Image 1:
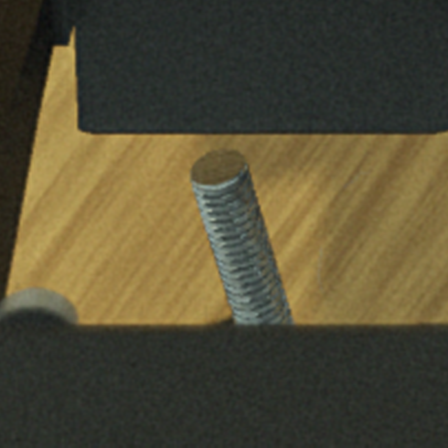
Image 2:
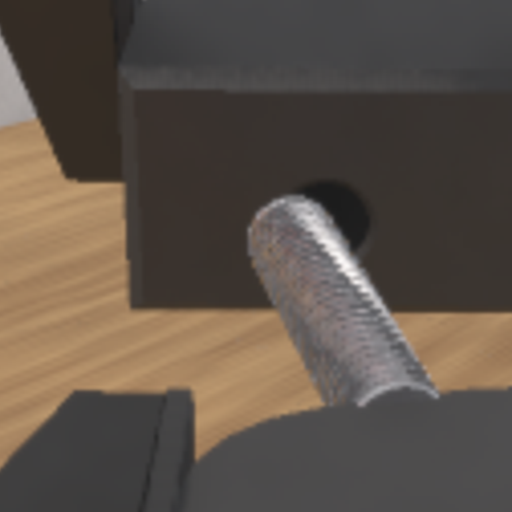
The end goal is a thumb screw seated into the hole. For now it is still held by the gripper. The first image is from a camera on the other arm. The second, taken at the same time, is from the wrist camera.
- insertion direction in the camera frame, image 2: [0.03, -0.40, 0.92]
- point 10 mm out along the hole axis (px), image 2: (324, 271)
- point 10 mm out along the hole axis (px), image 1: (239, 138)
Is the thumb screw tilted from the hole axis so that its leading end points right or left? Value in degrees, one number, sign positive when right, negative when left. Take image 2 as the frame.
-15
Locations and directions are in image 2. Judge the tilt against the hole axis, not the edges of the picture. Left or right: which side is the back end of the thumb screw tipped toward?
Right
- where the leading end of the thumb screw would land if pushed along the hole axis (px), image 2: (293, 185)
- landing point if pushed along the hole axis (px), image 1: (217, 89)
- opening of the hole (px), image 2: (326, 225)
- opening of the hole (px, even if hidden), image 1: (240, 72)
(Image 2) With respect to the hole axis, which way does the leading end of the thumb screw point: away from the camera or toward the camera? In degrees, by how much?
1 degree away
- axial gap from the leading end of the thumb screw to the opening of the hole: 11.3 mm
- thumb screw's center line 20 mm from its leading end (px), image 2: (346, 339)
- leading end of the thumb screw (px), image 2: (289, 236)
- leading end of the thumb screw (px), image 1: (217, 166)
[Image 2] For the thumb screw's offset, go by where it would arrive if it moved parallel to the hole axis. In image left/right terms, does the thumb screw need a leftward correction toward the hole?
No
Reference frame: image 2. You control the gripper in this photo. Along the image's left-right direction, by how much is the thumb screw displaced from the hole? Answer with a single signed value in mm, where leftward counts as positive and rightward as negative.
+3.3 mm
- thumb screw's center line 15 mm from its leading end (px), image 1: (245, 260)
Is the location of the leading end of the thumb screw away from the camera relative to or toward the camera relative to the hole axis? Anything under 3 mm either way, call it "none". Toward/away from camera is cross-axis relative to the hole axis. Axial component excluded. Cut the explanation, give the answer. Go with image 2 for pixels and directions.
toward
